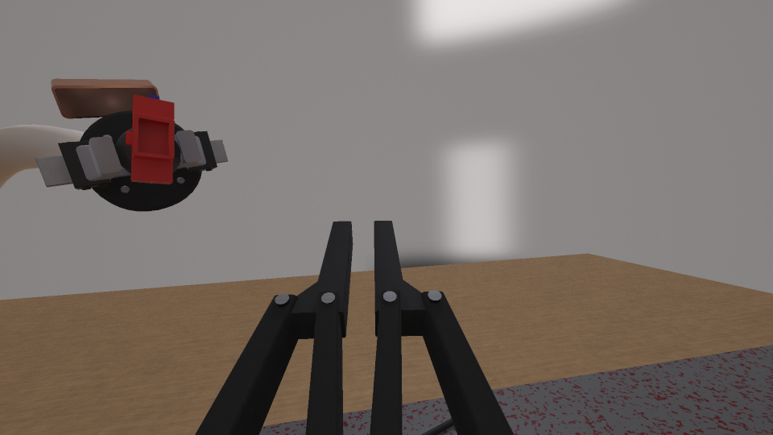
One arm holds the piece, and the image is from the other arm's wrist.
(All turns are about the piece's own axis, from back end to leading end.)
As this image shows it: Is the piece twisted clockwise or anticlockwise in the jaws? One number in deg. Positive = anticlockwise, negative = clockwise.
-16
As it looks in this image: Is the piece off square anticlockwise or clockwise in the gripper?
Clockwise
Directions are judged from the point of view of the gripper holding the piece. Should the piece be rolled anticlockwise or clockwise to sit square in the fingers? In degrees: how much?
Clockwise, 16 degrees
